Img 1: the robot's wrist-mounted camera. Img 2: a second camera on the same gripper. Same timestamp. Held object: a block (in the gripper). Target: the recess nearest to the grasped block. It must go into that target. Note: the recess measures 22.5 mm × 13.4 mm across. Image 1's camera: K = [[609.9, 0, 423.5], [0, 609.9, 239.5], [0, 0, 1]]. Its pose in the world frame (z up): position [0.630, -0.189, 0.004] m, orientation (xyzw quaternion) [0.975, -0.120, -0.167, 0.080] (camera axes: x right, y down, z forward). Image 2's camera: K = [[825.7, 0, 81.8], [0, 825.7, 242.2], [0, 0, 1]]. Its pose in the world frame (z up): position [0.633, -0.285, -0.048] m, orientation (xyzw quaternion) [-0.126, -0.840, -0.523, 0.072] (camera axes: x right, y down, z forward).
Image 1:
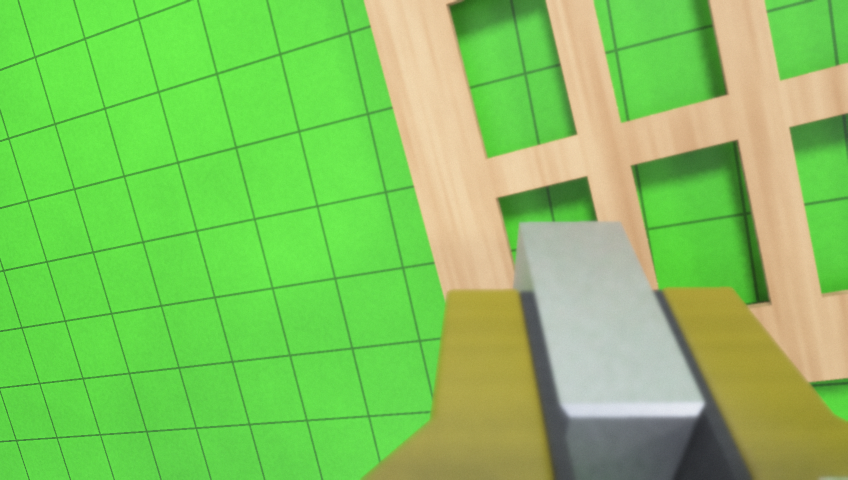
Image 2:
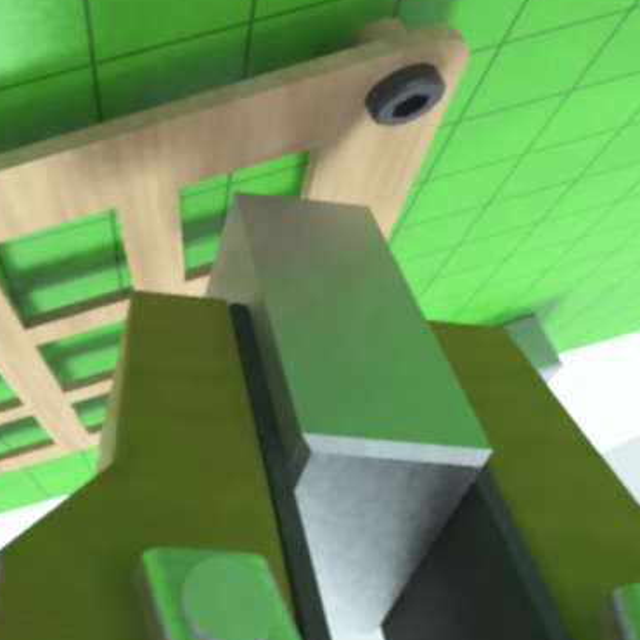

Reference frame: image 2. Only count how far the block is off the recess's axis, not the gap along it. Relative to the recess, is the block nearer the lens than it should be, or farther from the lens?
Nearer

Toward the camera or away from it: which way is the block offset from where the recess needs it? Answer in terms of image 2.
Toward

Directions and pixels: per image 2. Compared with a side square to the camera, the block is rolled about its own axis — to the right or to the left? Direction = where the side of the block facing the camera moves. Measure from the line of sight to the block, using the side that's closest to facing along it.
Right

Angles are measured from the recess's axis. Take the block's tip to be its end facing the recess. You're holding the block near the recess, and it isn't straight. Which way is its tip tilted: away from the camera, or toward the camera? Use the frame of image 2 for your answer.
away

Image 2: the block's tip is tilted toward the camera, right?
no

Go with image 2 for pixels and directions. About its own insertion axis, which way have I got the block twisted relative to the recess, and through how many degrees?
Clockwise, through 19 degrees.

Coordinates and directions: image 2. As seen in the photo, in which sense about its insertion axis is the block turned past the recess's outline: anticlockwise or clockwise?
clockwise

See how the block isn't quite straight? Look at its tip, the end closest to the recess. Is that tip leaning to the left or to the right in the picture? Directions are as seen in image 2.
Right

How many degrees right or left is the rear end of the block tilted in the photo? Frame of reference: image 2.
4° left.
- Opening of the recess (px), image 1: (558, 262)
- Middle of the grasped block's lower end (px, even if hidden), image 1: (558, 284)
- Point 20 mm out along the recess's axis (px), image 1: (541, 302)
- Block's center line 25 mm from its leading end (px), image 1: (603, 447)
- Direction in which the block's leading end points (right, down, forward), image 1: [0.00, -0.59, 0.81]
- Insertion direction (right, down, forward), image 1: [0.31, -0.20, 0.93]
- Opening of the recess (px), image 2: (244, 222)
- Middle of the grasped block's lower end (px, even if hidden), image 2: (268, 286)
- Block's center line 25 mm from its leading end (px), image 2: (332, 504)
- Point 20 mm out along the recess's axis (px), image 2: (318, 407)
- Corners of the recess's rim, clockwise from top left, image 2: (178, 188), (320, 145), (296, 249), (184, 282)
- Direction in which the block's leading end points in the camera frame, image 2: [0.00, -0.59, 0.81]
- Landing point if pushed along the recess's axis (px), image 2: (241, 217)
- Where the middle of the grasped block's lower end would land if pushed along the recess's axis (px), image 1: (563, 270)

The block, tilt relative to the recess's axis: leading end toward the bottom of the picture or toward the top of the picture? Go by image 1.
Up

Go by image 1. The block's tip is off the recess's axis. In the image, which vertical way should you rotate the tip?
Down
